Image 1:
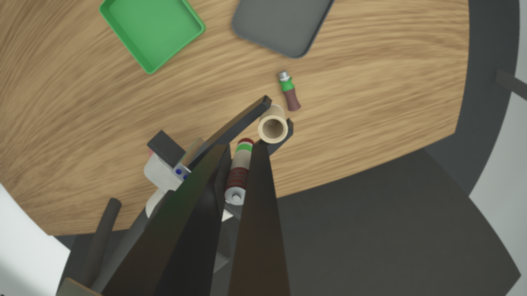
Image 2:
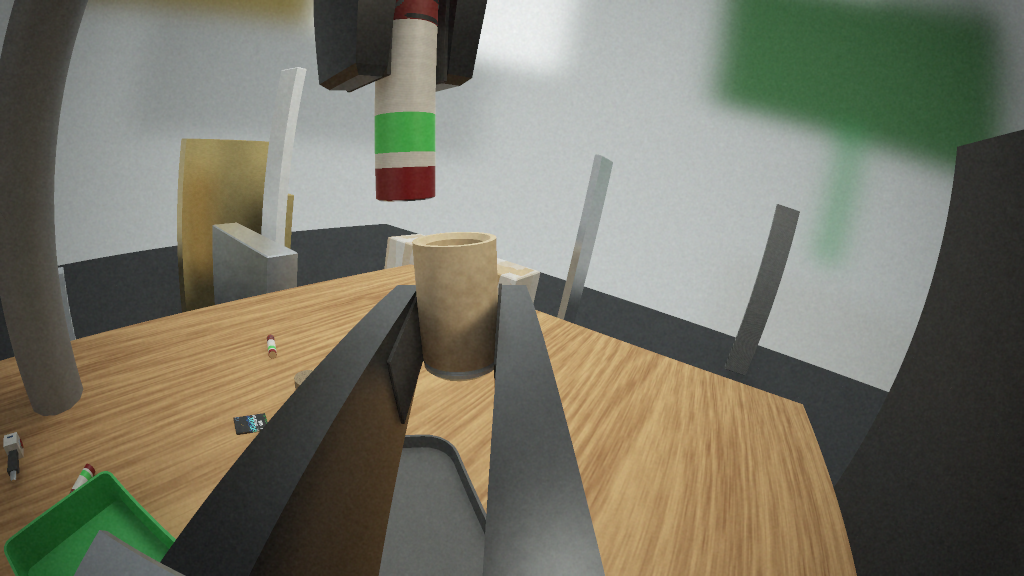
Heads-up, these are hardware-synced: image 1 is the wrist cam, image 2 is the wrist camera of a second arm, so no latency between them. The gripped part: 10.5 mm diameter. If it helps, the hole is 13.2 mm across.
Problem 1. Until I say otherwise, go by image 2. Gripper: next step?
Shift the gripped part 8.9 mm right and 13.8 mm away from the camera. Then slide it straight in.
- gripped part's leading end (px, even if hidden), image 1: (246, 145)
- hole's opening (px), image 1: (272, 129)
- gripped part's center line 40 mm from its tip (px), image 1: (237, 190)
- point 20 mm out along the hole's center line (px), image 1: (273, 143)
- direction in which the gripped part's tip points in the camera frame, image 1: [0.02, -0.46, 0.89]
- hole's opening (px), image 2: (454, 238)
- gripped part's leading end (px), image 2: (405, 198)
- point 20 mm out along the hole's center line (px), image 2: (450, 144)
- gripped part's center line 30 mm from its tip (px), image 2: (407, 32)
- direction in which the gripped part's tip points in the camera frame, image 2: [-0.01, 0.95, 0.31]
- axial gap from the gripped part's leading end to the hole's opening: 10.0 mm
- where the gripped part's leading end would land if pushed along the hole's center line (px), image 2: (409, 254)
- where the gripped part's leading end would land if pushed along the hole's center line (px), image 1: (248, 138)
